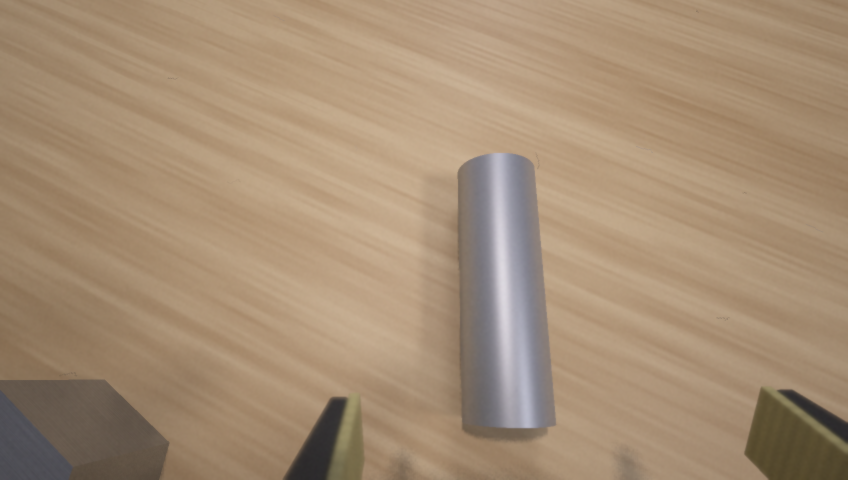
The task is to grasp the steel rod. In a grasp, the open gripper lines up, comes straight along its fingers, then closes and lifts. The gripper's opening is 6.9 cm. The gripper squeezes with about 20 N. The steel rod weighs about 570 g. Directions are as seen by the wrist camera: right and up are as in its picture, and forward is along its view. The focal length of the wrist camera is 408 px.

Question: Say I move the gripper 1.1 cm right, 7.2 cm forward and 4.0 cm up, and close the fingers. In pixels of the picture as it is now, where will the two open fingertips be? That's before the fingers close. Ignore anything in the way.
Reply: (423, 219) and (617, 216)

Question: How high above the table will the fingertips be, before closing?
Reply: 3.2 cm

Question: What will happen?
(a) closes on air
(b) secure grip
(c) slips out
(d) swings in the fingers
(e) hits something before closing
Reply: c

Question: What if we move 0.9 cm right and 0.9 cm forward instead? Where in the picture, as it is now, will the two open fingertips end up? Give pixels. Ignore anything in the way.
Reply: (412, 406) and (758, 400)
